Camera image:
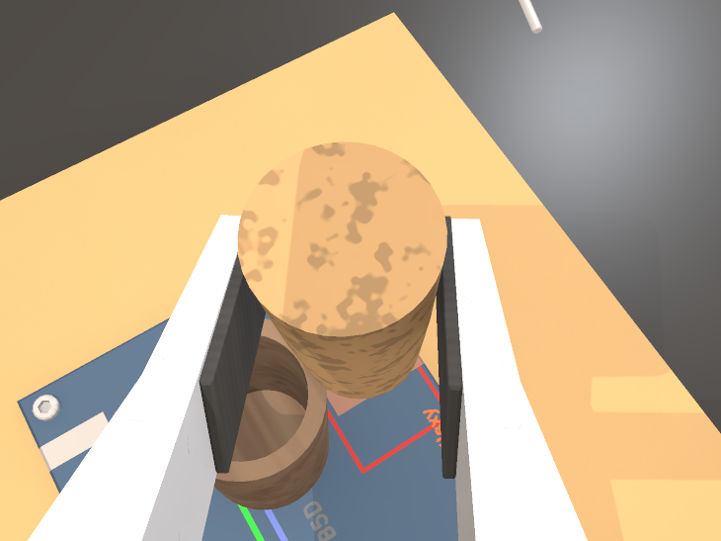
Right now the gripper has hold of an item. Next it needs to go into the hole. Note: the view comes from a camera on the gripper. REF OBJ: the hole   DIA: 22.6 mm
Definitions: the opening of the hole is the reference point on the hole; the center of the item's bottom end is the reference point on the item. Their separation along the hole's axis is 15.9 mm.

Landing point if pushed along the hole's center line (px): [357, 363]
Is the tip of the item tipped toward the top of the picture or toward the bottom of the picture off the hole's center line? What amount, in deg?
Up, 2°
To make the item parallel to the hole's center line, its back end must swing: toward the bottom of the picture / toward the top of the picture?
Up
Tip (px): [360, 338]
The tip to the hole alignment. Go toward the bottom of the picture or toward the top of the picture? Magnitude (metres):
Down, 0.006 m
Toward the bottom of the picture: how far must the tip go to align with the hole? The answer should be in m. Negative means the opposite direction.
0.006
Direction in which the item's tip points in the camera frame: [0.02, 0.37, 0.93]
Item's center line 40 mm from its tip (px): [344, 249]
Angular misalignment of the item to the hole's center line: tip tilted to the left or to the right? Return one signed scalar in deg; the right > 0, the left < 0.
4
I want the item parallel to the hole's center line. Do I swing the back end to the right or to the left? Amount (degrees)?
Right, 4°
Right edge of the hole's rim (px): [308, 396]
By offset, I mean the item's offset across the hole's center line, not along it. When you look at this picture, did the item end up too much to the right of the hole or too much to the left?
right
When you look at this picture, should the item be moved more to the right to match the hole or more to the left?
left
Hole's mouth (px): [243, 395]
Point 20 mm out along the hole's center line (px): [230, 366]
